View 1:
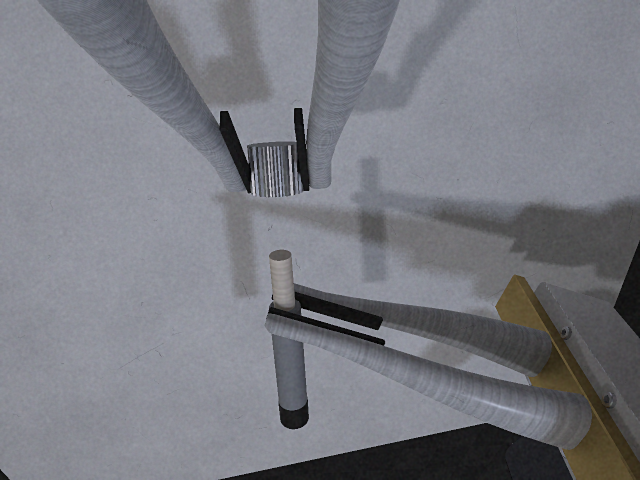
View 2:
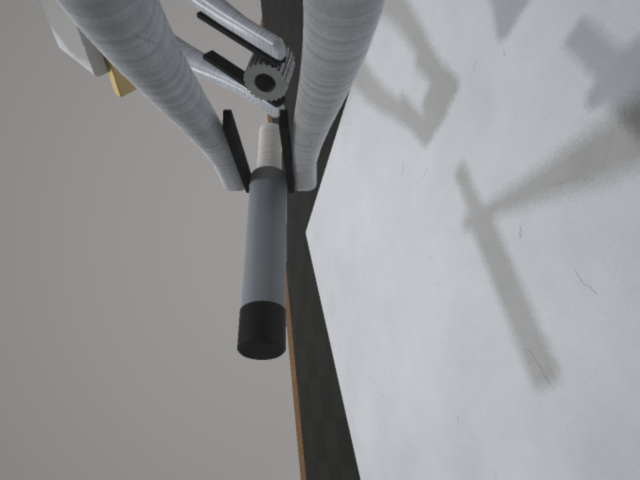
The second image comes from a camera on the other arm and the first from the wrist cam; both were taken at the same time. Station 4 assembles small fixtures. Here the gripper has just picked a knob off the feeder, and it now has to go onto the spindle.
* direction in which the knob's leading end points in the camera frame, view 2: [-0.17, 0.80, -0.58]
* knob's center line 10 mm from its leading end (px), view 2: (271, 65)
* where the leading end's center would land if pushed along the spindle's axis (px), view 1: (283, 259)
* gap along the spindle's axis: 22.8 mm
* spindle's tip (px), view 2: (270, 131)
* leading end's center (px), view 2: (265, 83)
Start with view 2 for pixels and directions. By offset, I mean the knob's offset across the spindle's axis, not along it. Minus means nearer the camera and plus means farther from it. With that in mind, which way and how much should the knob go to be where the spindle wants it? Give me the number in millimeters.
+0.9 mm
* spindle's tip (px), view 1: (280, 255)
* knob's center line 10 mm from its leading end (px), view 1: (275, 158)
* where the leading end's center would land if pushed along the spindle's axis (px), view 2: (262, 128)
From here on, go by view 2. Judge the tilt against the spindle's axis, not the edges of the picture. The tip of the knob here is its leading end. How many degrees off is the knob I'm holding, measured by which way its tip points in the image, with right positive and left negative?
-11°
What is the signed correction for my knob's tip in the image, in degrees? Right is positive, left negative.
11°
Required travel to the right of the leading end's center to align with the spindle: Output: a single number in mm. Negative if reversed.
2.6
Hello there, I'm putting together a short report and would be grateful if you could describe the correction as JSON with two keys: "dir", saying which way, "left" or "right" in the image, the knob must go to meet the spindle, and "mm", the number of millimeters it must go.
{"dir": "right", "mm": 2.6}
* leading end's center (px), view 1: (277, 192)
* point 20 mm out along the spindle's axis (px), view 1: (275, 197)
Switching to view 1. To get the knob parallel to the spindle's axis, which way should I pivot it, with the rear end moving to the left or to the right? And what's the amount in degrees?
left, 1°
